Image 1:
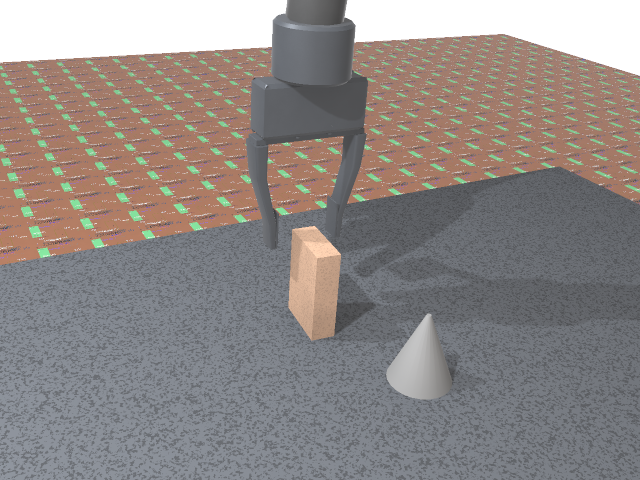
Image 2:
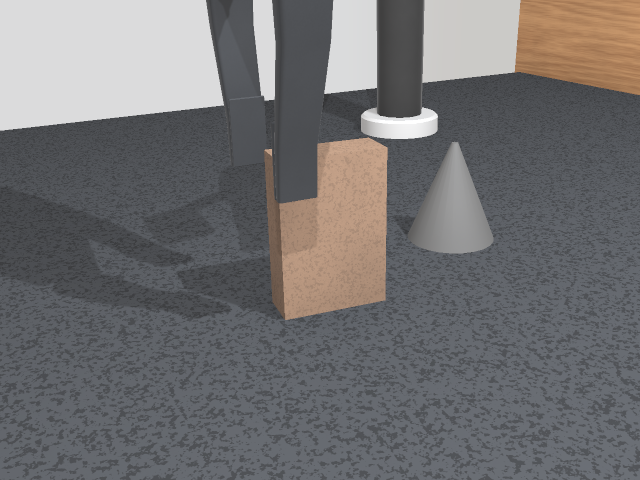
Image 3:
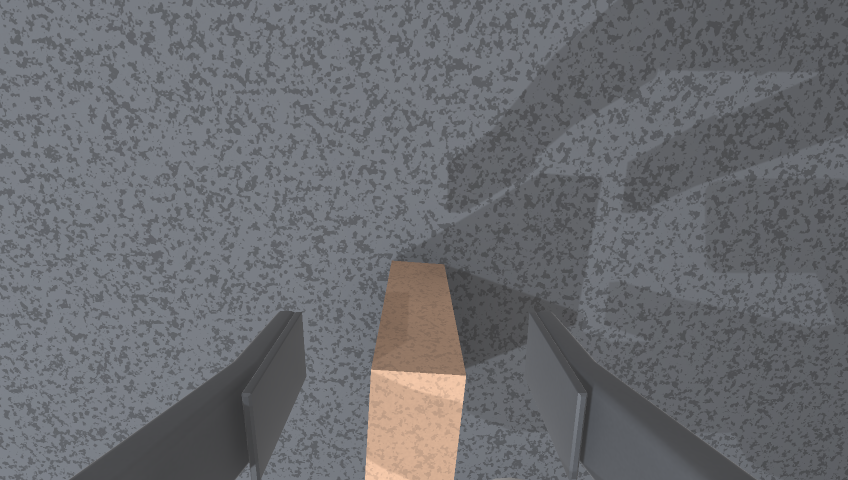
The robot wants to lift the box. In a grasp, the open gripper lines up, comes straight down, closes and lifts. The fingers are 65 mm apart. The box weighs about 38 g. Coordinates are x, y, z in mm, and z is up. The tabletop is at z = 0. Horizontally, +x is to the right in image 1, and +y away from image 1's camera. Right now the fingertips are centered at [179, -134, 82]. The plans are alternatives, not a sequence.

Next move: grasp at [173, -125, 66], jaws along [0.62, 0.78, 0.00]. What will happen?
A finger catches its edge, and pushes it aside.

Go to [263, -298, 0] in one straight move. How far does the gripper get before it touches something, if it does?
About 142 mm

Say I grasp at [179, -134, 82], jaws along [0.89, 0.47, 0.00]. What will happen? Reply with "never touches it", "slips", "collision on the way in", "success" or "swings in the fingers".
success

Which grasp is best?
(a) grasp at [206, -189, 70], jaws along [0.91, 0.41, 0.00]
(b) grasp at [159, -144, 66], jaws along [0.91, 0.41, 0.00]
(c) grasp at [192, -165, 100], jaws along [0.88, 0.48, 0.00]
(a)

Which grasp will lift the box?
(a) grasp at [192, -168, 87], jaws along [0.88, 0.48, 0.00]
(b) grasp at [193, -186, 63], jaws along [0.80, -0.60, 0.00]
(a)

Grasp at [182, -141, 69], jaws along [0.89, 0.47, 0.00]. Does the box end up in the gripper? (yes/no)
yes

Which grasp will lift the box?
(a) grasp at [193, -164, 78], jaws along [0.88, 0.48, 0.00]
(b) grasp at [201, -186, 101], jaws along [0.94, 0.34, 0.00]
(a)

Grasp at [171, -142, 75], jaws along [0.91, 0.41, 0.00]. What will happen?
It's held firmly, and lifts cleanly.
